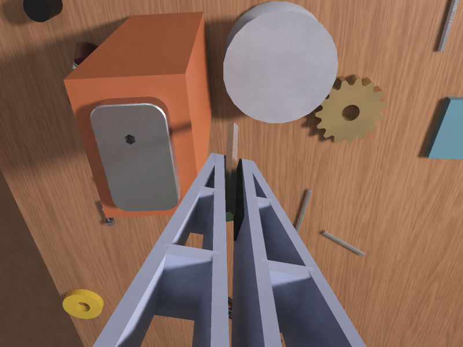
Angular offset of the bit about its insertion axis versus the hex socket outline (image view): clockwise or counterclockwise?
clockwise
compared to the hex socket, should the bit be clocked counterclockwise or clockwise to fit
counterclockwise
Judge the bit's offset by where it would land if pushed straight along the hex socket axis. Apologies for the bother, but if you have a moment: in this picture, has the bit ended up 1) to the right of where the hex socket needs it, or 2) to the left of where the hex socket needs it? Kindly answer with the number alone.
1
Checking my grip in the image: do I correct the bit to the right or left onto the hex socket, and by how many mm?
Left, 39.0 mm
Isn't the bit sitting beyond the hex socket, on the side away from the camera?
No
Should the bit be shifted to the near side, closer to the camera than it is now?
No
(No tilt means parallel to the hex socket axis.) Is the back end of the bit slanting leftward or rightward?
It slants leftward.
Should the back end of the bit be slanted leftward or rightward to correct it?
It should be slanted rightward.
